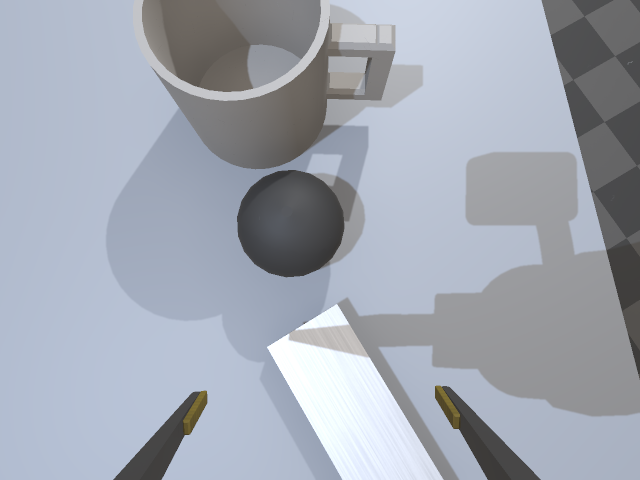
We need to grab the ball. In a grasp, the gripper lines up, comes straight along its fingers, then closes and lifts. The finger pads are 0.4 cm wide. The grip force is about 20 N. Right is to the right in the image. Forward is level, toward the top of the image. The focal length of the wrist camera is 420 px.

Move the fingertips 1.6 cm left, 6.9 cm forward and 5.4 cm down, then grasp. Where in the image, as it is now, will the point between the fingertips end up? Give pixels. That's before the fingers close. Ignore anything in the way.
(286, 220)

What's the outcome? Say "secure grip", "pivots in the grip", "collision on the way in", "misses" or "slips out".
secure grip

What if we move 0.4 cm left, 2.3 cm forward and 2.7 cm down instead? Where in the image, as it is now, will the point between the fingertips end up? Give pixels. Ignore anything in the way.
(310, 318)

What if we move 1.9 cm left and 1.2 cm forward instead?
(262, 353)

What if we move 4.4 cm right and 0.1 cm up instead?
(459, 394)

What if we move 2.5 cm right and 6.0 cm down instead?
(375, 368)
